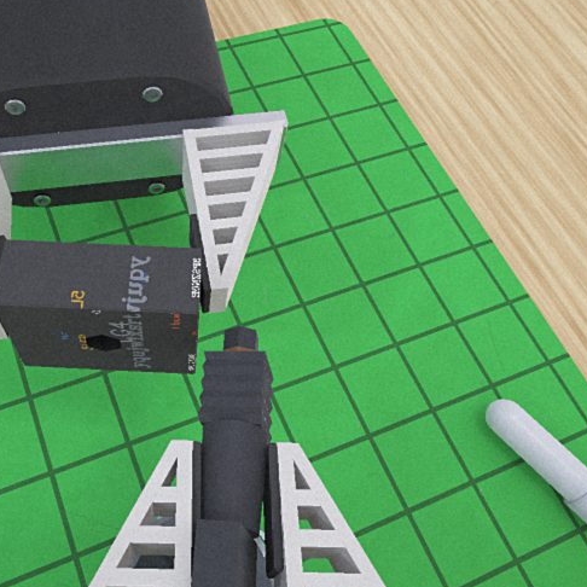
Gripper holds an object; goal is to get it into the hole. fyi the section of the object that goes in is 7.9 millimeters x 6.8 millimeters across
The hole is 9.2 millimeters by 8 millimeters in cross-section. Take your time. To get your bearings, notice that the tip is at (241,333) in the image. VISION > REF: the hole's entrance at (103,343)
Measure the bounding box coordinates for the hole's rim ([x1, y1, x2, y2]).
[85, 334, 121, 351]
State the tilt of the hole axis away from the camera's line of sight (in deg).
66°
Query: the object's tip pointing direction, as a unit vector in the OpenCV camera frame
[0.10, -0.85, 0.52]
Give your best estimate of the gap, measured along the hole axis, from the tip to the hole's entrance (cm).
0.03 cm
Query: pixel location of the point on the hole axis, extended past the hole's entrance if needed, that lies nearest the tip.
(103,344)
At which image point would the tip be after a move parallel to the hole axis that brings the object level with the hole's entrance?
(241,332)
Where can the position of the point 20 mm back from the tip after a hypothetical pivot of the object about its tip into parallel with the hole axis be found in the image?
(241,424)
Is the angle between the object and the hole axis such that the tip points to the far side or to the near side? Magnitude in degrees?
0°
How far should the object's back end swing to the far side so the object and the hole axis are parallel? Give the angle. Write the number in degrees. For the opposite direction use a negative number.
0
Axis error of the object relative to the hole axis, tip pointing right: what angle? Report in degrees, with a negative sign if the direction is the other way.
3
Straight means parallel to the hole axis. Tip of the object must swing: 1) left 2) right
1
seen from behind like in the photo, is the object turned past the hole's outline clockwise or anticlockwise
anticlockwise
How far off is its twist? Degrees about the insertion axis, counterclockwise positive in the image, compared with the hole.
+14
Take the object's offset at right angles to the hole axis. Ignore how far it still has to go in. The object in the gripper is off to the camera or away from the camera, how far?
To the camera, 10.1 mm.
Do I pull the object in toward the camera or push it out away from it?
Push it out away from the camera, 10.1 mm.
